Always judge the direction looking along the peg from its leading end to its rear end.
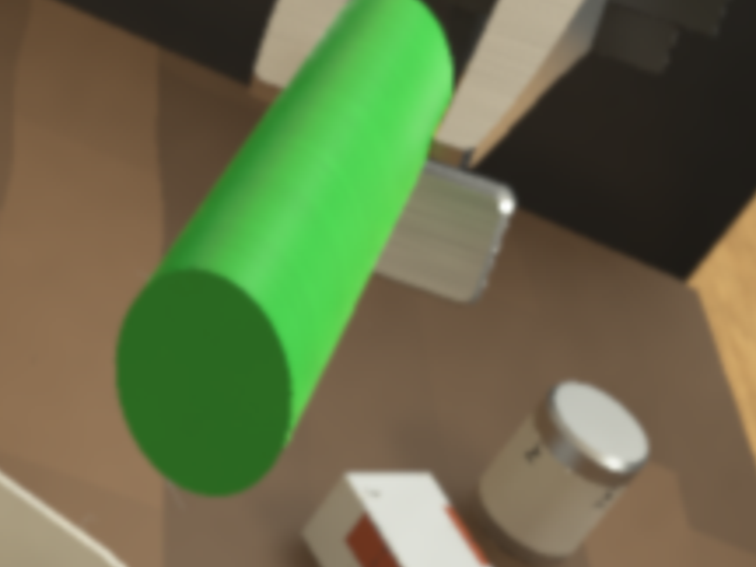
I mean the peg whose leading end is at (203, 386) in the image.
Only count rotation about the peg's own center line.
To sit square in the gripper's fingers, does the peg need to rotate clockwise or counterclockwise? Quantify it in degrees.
17° clockwise

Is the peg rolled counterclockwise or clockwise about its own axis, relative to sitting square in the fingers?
counterclockwise
